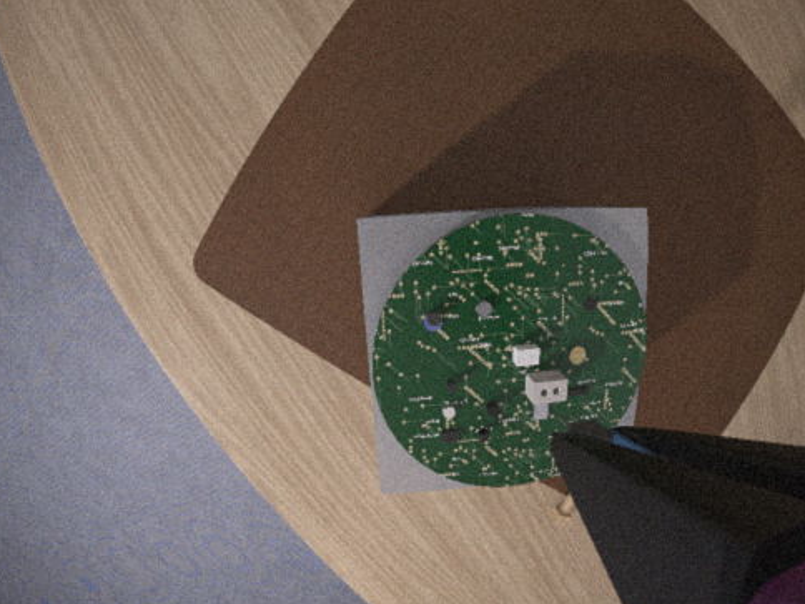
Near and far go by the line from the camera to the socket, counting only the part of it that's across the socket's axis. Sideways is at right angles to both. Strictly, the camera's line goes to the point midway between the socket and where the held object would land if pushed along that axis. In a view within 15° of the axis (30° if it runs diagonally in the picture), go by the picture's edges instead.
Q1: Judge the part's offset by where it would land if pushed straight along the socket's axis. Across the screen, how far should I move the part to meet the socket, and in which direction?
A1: 1 mm to the right
